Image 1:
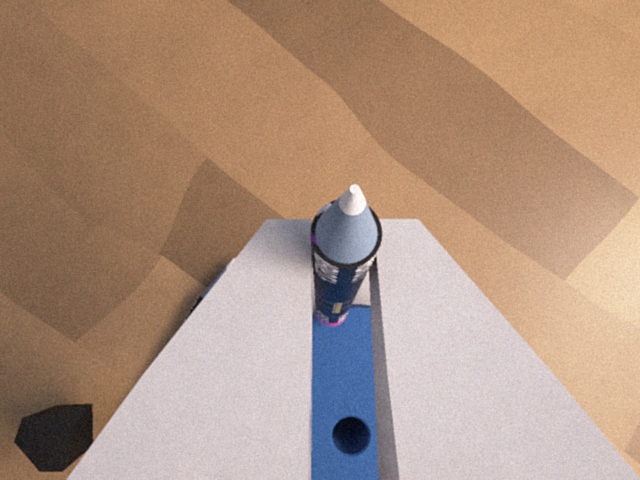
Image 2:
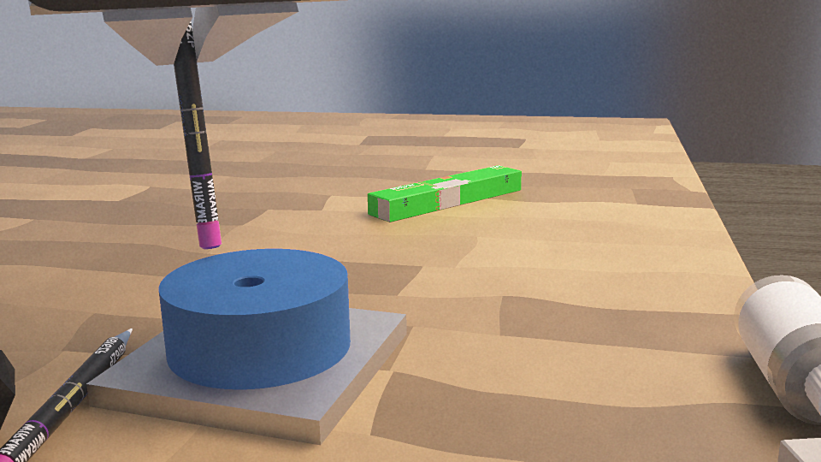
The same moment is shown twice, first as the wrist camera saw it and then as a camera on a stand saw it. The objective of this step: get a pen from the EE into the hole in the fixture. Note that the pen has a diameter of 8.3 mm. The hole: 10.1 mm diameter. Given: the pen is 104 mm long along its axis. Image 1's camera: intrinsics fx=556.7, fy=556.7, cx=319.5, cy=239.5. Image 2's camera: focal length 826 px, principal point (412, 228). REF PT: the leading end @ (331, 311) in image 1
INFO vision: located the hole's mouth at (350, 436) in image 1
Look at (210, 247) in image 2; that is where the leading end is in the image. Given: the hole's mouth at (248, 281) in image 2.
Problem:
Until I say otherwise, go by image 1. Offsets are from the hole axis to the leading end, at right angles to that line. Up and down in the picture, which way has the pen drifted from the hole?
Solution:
Up
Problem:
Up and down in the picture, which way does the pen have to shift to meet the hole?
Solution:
Down
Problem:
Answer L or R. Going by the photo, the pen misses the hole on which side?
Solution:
L
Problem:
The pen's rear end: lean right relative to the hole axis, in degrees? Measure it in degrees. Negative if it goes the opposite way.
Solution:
-0.9
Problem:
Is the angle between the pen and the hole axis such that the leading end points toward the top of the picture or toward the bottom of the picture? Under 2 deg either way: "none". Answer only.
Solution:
down
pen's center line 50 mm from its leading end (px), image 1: (336, 282)
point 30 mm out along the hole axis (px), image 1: (360, 474)
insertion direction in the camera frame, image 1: [-0.02, 0.07, 1.00]
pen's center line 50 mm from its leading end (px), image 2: (192, 115)
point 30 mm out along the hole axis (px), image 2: (242, 198)
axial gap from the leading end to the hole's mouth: 3.3 mm
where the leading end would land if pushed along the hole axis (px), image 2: (211, 255)
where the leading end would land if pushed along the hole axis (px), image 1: (330, 310)
